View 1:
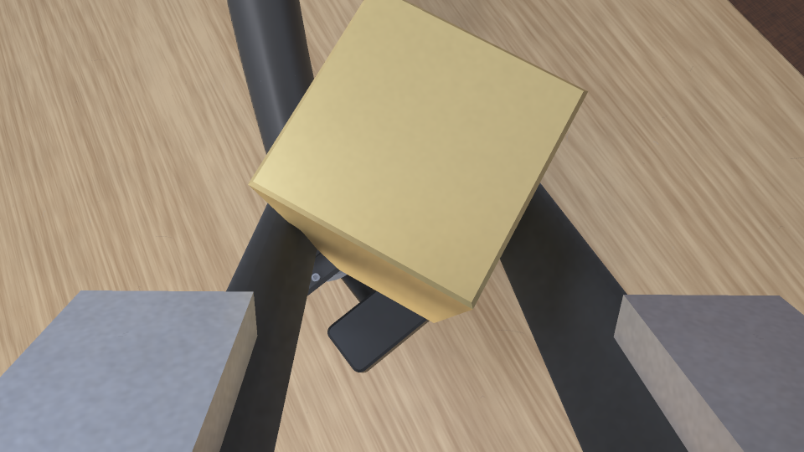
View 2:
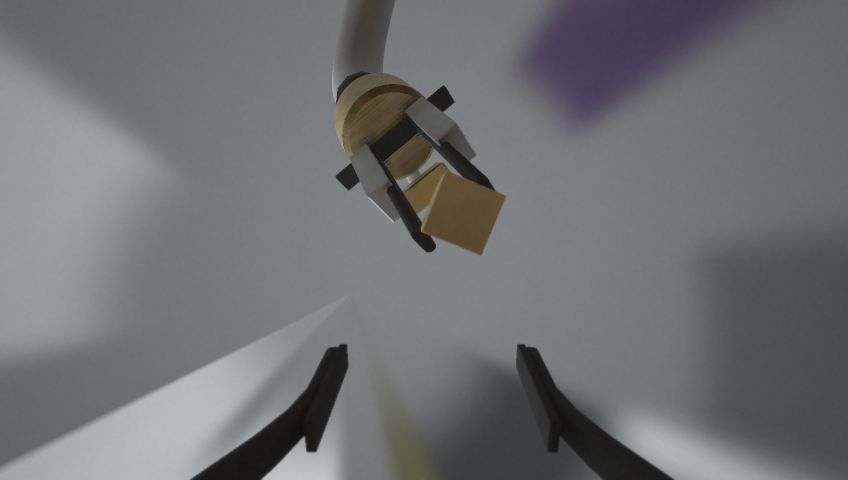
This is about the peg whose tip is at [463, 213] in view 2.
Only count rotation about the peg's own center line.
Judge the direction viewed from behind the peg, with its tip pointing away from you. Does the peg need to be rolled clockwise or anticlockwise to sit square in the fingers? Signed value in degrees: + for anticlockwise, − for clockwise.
29
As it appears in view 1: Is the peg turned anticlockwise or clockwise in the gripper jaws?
clockwise
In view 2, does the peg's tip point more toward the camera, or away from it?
toward
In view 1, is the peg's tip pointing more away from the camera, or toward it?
away
